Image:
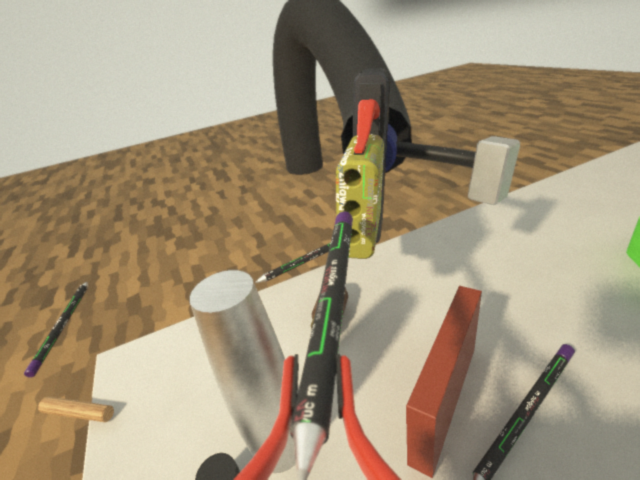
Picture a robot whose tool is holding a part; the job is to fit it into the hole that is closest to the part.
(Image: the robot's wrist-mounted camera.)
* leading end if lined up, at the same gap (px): (348, 221)
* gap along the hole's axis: 17 mm

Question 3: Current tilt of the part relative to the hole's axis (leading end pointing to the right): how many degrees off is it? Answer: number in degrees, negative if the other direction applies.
-4

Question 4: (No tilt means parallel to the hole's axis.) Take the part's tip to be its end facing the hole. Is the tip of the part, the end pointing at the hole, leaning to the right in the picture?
No

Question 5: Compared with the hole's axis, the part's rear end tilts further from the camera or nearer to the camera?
nearer

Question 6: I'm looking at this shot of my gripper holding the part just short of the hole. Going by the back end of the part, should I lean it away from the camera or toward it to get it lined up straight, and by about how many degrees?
Away from the camera, 4°
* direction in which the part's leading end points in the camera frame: [0.12, -0.45, 0.89]
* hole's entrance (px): (352, 208)
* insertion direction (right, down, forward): [0.20, -0.48, 0.85]
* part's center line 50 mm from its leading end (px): (337, 262)
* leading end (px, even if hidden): (344, 218)
